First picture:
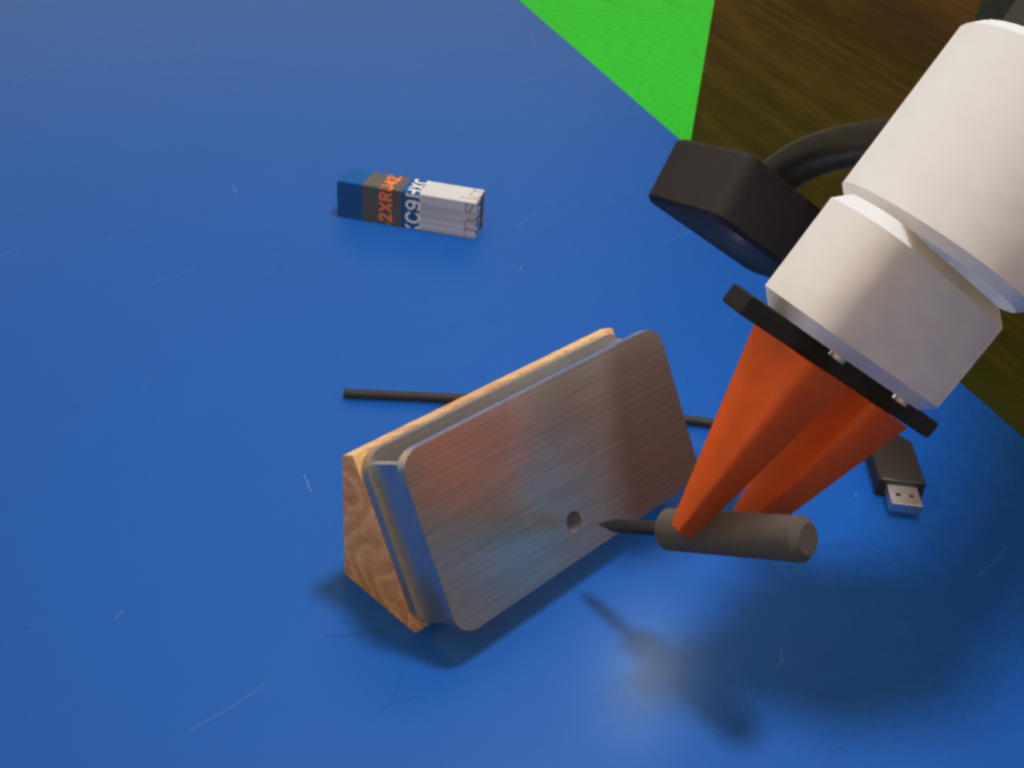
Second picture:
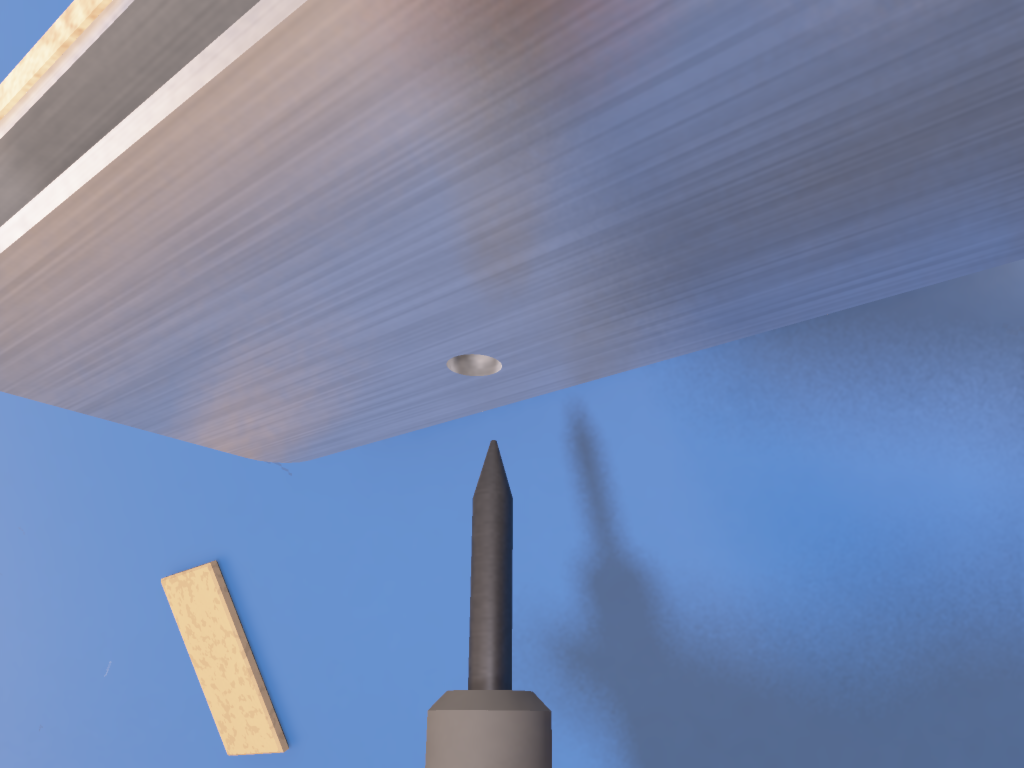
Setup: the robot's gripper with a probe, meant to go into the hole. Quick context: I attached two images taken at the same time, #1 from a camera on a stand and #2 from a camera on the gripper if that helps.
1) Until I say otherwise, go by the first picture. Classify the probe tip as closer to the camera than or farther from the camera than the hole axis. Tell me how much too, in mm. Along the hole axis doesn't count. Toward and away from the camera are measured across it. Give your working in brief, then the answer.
The first picture: tip at (599, 524), hole at (573, 521)
The second picture: tip at (493, 440), hole at (474, 365)
Let g be the gap along the axis, d the offset away from the first picture's camera, and s the offset downward in the first picture
s ≈ 0.5 mm
In the first picture it looks 8.9 mm out along the axis: 0.69 g + 0.72 d = 8.9
In the second picture it looks 9.1 mm out along the axis: 0.92 g - 0.11 d + 0.38 s = 9.1
Solving: g = 10.0 mm, d = 2.8 mm
Answer: 2.8 mm farther
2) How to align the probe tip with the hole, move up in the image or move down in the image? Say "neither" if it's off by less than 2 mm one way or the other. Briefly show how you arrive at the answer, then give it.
Tip at (599, 524), hole at (573, 521)
Gap along the axis ≈ 10.0 mm
Pushed straight in, it lands at (579, 522)
Its miss has a component of 1.4 px down in the image
Scale that way ≈ 2.91 px/mm
Offset = 1.4 / 2.91 = 0.5 mm
Answer: neither
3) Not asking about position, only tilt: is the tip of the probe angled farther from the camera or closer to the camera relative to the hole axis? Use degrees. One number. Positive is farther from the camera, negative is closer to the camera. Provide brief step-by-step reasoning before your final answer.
If it were straight, the probe would be seen about 45° from end-on
It's seen about 46° from end-on
Its back end leans 46 - 45 = 1° farther from the camera, so its tip points closer to the camera
Answer: -1
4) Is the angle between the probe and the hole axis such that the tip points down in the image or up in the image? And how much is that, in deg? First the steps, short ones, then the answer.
Tip at (599, 524)
50 mm back along its center line: (717, 532)
If it were straight, that would be at (716, 532)
The difference has a component of 0.5 px down in the image
At about 3.3 px/mm, that's 0.5 / 3.3 = 0.2 mm
Its back end leans asin(0.2 / 50) = 0° that way
Answer: 0°
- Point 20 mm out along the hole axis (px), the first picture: (615, 523)
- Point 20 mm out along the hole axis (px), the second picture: (468, 521)
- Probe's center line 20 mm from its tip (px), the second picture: (491, 609)
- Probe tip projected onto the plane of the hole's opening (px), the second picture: (495, 365)
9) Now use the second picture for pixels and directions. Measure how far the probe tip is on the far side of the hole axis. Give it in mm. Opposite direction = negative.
-0.2
